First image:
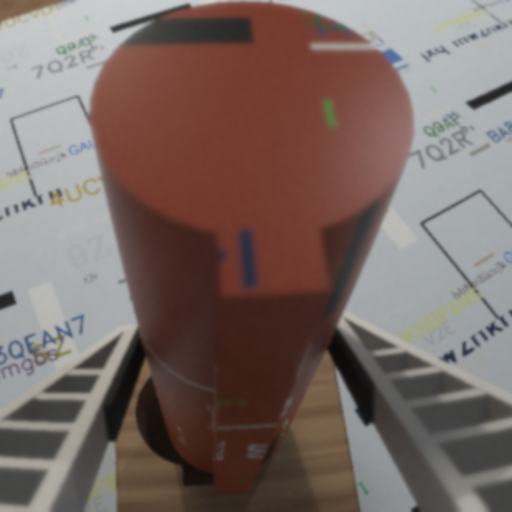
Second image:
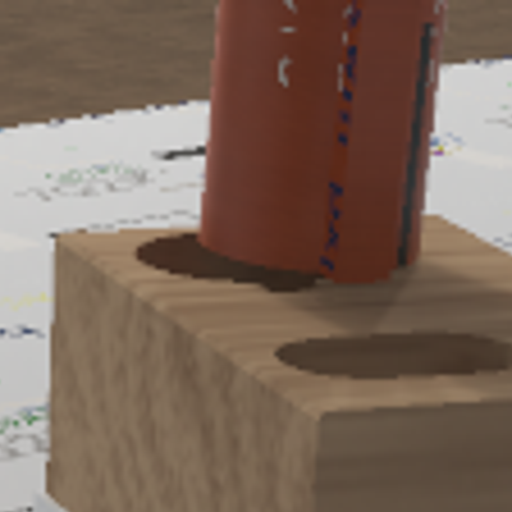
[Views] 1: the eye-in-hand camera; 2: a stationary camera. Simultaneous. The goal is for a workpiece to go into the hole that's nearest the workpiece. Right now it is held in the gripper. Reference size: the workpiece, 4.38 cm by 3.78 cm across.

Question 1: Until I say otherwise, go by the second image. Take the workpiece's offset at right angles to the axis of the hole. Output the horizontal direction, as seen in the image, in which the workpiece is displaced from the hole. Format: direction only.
right
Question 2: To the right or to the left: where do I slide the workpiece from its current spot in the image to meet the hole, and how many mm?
To the left, 10.8 mm
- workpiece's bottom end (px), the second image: [308, 245]
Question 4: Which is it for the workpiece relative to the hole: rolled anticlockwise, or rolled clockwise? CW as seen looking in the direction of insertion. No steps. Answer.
clockwise
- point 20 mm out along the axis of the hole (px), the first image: [190, 393]
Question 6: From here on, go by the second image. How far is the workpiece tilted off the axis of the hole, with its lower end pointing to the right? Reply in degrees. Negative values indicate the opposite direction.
-2.1
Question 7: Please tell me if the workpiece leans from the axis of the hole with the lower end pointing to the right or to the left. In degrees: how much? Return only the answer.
left, 2.1°
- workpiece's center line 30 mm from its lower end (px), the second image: [326, 67]
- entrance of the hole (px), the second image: [244, 256]
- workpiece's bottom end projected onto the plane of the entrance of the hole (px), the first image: [226, 420]
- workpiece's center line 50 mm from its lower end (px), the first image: [230, 368]
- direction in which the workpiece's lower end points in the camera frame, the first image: [-0.04, 0.68, 0.73]
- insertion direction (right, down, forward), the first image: [0.00, 0.69, 0.72]
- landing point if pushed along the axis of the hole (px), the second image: [308, 259]
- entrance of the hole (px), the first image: [194, 411]
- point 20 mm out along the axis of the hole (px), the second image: [251, 138]
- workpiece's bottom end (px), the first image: [226, 418]
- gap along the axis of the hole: 0.24 cm
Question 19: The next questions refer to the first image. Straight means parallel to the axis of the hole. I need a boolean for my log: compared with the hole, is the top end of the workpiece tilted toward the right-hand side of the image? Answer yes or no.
yes
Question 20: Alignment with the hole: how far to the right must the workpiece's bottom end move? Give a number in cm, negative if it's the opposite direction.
-0.98
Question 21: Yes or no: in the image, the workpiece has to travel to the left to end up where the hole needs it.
Yes
